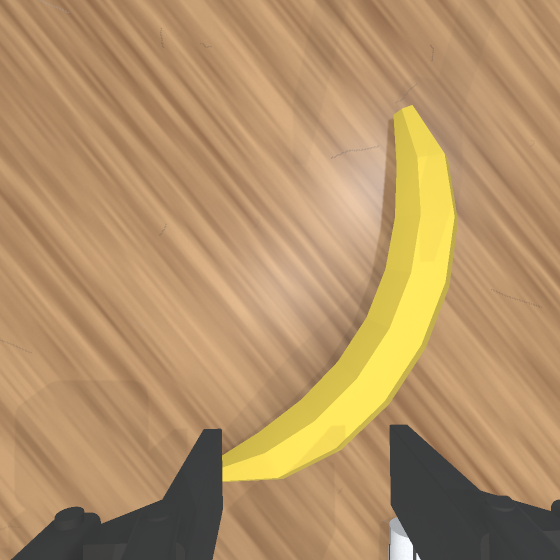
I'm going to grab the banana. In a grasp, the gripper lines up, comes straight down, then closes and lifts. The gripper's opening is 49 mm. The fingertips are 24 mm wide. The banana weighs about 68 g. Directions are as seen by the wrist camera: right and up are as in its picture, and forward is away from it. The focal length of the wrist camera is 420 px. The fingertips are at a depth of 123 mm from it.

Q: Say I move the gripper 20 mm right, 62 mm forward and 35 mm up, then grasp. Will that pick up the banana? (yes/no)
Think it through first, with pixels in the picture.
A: Open fingertips: (287, 325) and (398, 323)
Their height above the table: 2 mm
Way in: a finger hits the banana at (420, 344).
Answer: no

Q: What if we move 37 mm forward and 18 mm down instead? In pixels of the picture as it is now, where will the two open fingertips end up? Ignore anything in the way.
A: (235, 472) and (364, 469)

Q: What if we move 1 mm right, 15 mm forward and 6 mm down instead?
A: (231, 466) and (381, 462)

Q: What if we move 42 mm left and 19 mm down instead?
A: (78, 534) and (247, 529)

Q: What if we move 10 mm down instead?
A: (222, 504) and (390, 499)
